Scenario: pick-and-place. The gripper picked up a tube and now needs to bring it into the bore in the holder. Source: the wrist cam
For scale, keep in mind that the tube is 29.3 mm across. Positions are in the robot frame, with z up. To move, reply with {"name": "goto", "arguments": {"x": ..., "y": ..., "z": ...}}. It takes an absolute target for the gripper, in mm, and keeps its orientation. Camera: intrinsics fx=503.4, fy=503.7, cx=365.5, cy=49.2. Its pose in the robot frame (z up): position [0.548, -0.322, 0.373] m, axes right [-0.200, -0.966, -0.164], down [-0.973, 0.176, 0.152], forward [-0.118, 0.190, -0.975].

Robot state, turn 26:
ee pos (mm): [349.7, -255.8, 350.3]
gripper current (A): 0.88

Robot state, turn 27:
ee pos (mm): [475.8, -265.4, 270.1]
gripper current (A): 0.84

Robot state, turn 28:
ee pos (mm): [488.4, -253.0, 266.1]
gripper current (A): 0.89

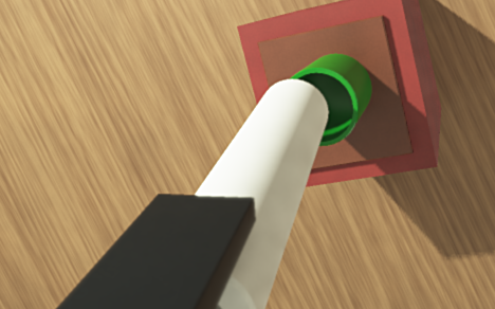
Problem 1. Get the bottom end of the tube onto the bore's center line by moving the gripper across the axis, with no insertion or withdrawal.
{"name": "goto", "arguments": {"x": 485.6, "y": -259.8, "z": 266.1}}
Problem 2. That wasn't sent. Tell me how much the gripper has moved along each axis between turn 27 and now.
[12.6, 12.4, -4.0]
